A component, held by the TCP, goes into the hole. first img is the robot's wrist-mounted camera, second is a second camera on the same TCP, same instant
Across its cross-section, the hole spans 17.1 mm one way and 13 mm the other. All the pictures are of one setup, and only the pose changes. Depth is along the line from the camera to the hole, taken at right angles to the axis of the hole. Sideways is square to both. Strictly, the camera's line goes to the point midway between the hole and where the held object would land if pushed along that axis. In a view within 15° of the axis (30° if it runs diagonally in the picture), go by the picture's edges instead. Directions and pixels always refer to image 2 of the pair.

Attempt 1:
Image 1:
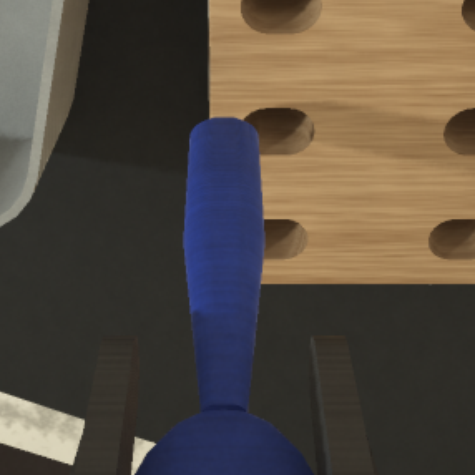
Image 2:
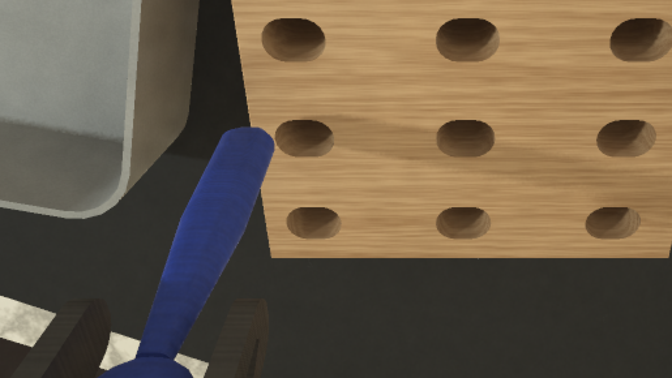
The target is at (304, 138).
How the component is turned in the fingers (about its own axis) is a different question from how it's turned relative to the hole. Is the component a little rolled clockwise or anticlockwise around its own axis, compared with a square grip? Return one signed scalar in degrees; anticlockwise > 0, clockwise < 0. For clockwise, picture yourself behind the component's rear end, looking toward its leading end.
0
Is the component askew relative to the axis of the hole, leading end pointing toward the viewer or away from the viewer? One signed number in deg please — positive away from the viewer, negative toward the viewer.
0
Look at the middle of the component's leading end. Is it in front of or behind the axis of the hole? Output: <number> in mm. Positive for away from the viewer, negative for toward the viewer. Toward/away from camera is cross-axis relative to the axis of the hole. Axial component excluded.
-2.3
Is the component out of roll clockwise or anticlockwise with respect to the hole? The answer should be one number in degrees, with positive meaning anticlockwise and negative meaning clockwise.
0
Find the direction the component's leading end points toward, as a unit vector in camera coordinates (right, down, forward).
[0.00, -0.46, 0.89]

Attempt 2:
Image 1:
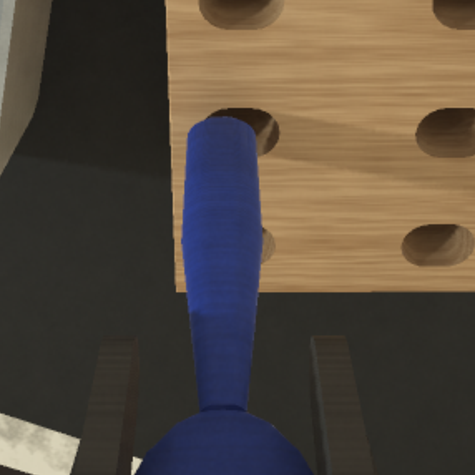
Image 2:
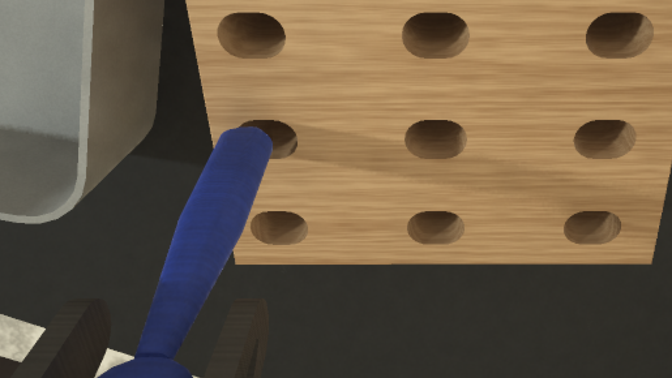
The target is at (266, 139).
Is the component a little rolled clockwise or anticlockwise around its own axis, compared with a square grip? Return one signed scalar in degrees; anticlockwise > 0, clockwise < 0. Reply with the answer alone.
0
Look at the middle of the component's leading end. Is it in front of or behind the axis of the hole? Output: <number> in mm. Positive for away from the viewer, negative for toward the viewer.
-0.4
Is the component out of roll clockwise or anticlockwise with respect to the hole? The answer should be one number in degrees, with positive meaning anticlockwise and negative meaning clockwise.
0
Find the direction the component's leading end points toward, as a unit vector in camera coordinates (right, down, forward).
[-0.01, -0.46, 0.89]

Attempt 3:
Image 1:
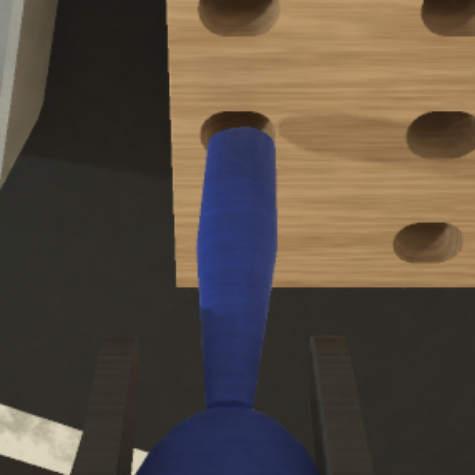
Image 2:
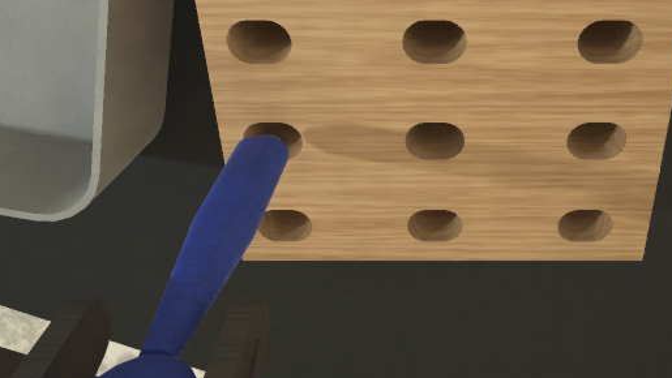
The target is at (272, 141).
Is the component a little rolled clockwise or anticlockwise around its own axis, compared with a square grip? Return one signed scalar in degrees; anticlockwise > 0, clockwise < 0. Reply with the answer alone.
4
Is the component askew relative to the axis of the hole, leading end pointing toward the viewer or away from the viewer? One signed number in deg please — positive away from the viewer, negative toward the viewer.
1
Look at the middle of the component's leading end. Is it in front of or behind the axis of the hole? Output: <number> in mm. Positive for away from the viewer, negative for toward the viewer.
-4.6
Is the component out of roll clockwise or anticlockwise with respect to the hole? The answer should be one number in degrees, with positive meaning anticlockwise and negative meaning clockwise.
4
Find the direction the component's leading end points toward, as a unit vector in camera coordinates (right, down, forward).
[0.04, -0.42, 0.91]

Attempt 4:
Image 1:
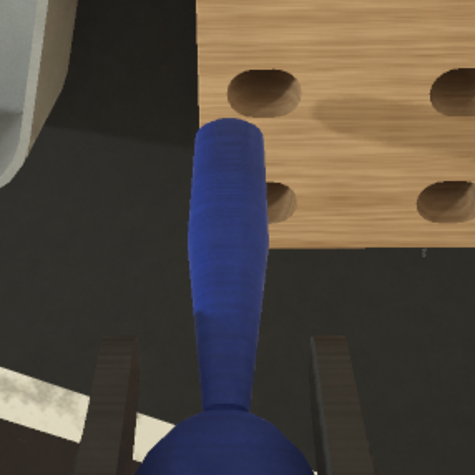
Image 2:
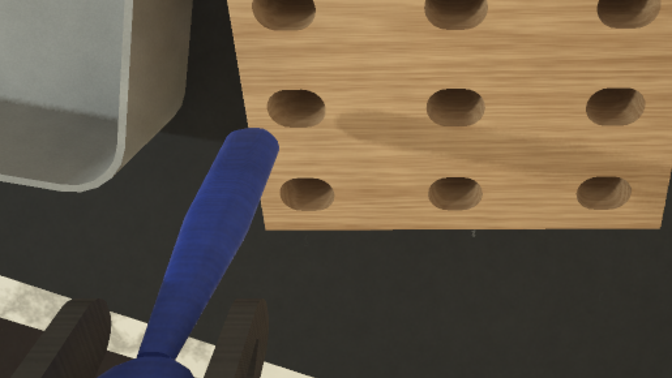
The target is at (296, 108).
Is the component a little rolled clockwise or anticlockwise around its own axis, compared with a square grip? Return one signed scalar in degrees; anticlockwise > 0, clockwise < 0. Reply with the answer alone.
0
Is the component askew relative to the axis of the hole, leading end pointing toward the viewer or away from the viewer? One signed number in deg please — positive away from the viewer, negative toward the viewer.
0
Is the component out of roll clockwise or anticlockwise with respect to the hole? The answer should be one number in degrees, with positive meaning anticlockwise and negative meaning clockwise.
-1
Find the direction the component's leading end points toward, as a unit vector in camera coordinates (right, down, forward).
[0.01, -0.46, 0.89]
